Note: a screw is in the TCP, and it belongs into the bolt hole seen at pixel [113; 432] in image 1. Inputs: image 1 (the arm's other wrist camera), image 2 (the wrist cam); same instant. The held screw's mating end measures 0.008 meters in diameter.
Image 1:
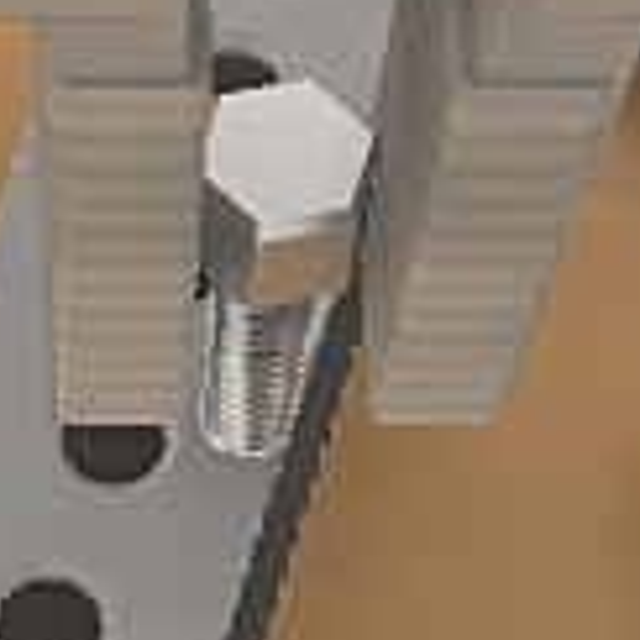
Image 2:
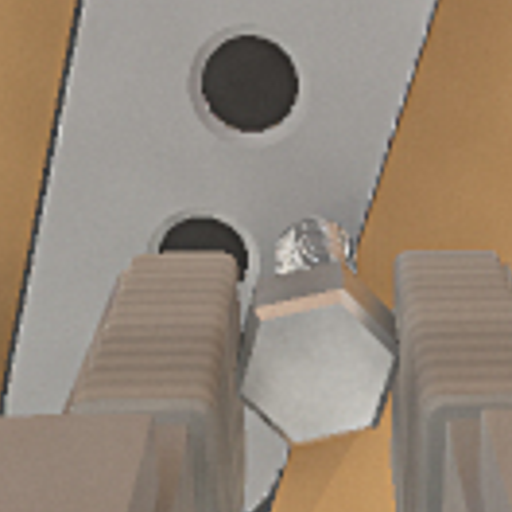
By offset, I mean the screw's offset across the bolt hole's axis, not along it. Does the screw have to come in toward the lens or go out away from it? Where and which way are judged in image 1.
in
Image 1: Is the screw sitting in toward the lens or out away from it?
out
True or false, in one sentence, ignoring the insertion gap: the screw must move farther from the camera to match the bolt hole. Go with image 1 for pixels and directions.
False, it must not move farther from the camera.
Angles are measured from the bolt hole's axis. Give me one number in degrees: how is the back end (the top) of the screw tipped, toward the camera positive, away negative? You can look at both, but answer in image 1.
-2.6°
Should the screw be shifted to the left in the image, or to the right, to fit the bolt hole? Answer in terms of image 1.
It should be shifted to the left.
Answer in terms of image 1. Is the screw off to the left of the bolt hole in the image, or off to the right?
It's off to the right.
